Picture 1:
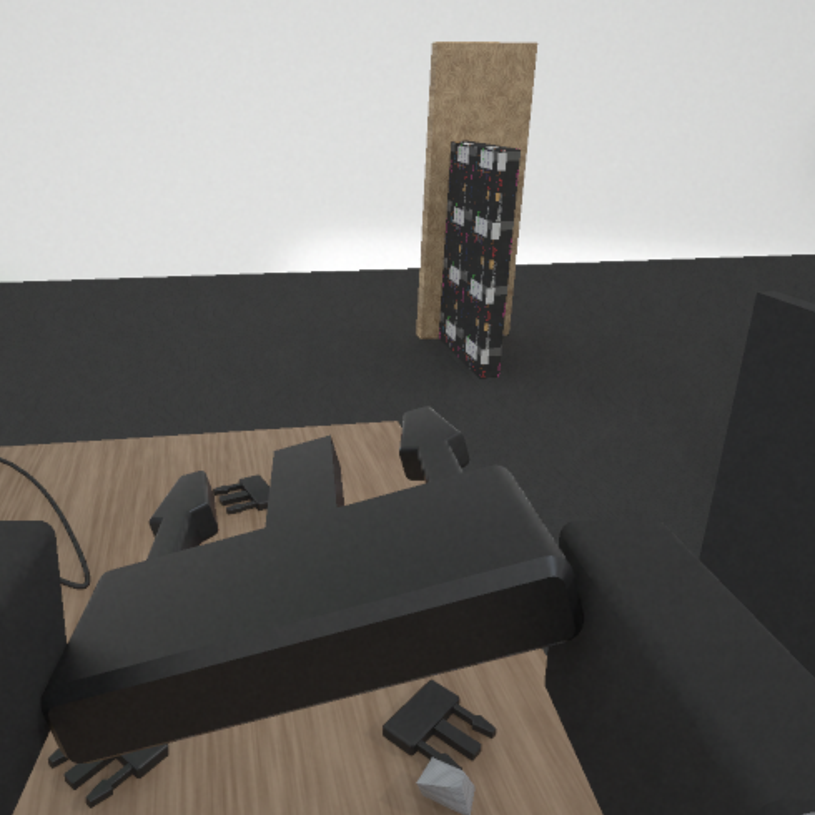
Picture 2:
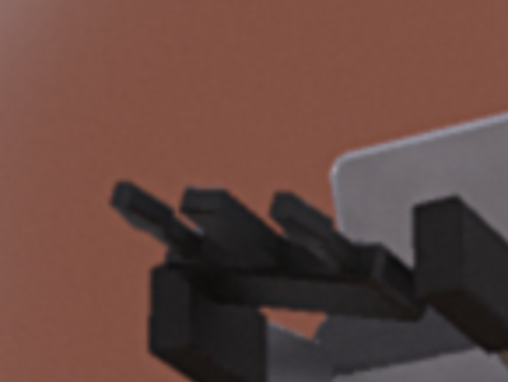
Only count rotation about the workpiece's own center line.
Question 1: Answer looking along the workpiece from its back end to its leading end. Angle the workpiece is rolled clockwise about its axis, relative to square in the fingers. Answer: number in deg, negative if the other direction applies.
-17
